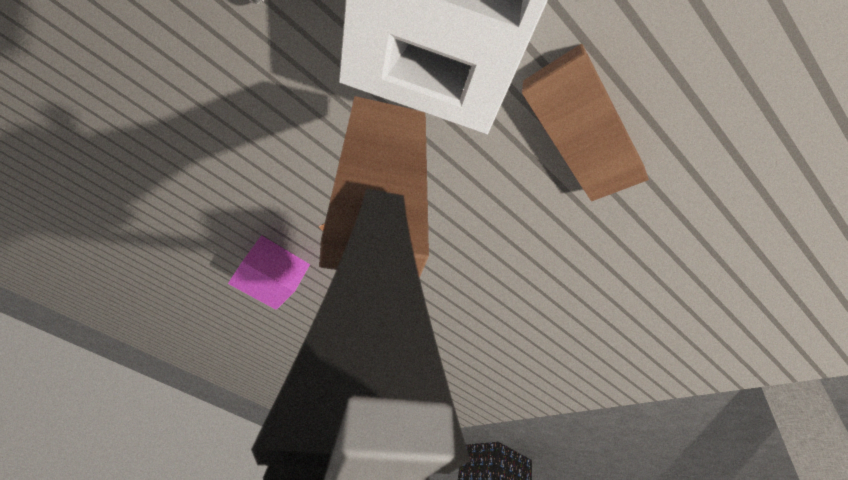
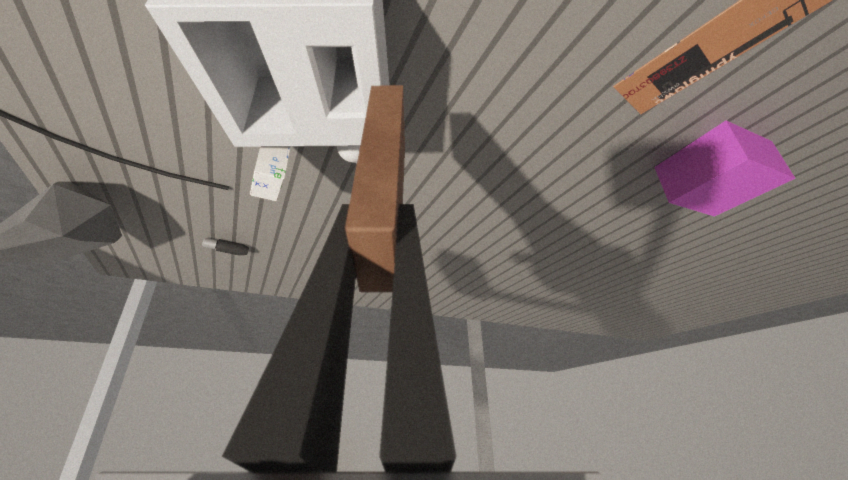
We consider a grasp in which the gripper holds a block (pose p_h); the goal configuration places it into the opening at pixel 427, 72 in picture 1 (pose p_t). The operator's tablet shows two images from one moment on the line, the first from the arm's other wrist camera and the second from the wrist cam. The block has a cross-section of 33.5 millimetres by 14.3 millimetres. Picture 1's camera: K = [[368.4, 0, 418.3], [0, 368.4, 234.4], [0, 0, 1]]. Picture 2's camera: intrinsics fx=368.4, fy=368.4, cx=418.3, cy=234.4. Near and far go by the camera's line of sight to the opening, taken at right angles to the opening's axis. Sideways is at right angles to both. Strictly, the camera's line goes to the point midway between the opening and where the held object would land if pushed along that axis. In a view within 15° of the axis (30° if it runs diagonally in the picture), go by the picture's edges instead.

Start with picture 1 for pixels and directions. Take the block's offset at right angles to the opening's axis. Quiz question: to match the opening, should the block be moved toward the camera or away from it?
Toward it
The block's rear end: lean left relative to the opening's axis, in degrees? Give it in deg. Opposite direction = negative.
-12
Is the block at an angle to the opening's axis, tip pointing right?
No
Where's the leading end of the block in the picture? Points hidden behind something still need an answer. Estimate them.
(388, 116)
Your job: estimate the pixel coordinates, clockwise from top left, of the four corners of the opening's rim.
(392, 39), (471, 67), (458, 102), (386, 76)
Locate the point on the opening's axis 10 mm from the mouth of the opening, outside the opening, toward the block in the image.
(422, 81)
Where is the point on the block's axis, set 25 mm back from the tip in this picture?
(384, 147)
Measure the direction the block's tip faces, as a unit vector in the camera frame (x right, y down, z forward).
[0.00, -0.75, 0.67]
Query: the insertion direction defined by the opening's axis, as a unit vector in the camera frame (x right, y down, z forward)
[0.23, -0.70, 0.68]
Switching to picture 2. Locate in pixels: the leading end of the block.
(389, 118)
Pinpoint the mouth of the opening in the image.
(339, 85)
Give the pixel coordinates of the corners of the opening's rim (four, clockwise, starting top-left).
(311, 50), (351, 49), (362, 115), (329, 115)
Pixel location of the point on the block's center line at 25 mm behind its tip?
(386, 148)
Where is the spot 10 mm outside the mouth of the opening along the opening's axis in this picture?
(337, 100)
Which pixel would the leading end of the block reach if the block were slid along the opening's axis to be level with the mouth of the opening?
(389, 105)
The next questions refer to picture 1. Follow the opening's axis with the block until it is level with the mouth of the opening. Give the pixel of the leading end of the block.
(393, 108)
